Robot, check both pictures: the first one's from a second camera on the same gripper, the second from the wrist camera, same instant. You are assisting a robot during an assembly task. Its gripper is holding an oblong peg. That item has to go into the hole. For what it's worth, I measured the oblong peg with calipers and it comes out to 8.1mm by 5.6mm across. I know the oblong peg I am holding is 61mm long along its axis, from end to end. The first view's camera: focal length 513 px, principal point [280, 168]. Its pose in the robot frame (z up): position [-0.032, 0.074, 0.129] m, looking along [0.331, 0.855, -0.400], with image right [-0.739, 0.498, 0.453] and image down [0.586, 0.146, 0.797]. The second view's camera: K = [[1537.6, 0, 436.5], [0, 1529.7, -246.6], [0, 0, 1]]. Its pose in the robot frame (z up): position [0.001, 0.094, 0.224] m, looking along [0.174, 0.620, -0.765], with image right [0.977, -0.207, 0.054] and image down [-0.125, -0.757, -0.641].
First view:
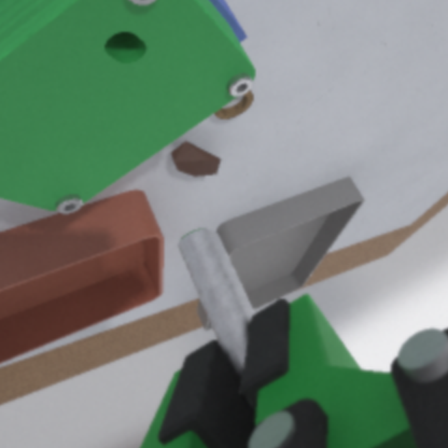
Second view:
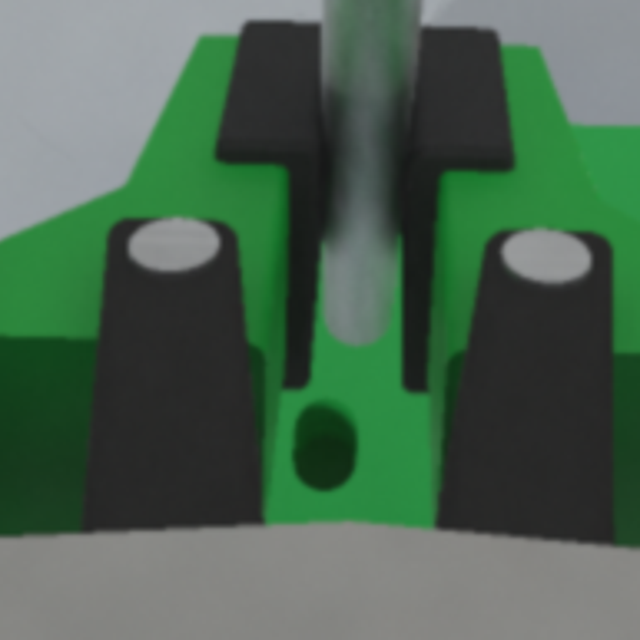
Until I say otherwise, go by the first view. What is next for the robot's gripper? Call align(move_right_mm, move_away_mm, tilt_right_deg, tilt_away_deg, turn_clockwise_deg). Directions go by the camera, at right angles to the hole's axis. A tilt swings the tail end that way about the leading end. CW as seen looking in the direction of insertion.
align(2.7, -0.9, 0, 1, -1)
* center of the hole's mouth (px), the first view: [126, 48]
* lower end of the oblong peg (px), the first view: [197, 238]
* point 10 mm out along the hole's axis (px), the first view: [144, 86]
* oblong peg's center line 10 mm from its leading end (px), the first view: [222, 293]
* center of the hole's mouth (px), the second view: [325, 444]
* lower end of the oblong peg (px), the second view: [358, 296]
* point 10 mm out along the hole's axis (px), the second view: [325, 413]
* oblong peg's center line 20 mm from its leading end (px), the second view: [363, 199]
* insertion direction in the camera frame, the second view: [-0.05, 0.64, 0.77]
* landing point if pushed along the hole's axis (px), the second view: [352, 445]
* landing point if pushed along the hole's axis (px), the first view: [114, 56]
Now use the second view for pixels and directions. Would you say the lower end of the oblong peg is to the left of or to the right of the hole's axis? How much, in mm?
3 mm right
